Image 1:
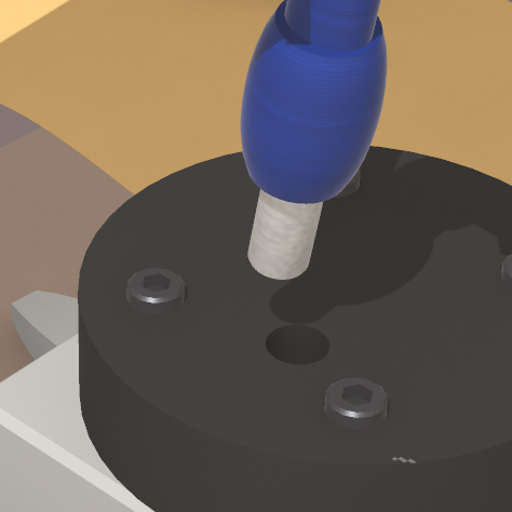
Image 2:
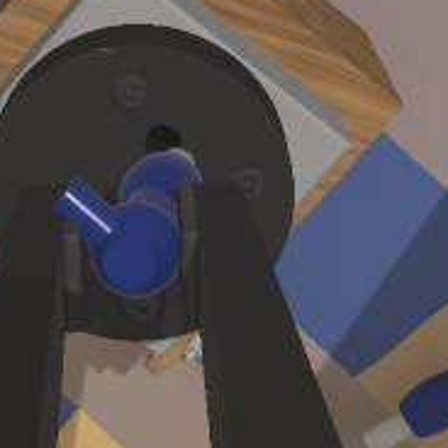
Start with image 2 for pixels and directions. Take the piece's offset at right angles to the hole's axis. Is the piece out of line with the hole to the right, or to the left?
right

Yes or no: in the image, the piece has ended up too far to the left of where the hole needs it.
No

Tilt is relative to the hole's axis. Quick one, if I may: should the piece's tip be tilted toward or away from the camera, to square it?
Toward

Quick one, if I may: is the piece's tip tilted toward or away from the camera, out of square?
Away

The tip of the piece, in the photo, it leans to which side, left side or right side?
right

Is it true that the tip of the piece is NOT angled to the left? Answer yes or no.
yes
